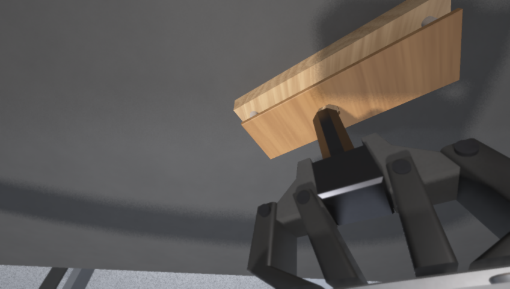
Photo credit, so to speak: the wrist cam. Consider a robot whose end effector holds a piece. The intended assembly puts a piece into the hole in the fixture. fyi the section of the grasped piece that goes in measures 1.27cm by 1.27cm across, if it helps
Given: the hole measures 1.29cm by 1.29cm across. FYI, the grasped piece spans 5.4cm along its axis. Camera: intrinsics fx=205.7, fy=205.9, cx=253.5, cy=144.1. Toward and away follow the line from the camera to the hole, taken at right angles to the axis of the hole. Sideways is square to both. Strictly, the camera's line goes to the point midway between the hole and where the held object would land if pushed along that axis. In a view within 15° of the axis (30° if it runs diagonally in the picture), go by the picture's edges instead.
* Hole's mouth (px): (327,114)
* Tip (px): (326,119)
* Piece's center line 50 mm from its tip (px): (354,197)
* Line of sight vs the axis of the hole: 39°
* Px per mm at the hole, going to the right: 1.9
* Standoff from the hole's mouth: 9.4 mm
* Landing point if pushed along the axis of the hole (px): (321,109)
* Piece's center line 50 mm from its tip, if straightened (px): (362,204)
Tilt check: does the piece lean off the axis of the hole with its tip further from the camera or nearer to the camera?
Further
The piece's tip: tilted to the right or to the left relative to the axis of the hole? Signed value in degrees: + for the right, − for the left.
2
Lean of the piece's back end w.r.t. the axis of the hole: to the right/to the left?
Left
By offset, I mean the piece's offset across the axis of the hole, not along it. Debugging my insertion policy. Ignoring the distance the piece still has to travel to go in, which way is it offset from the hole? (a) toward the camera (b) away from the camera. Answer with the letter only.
a
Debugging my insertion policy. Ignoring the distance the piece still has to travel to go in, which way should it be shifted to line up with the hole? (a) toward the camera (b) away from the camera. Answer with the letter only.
b
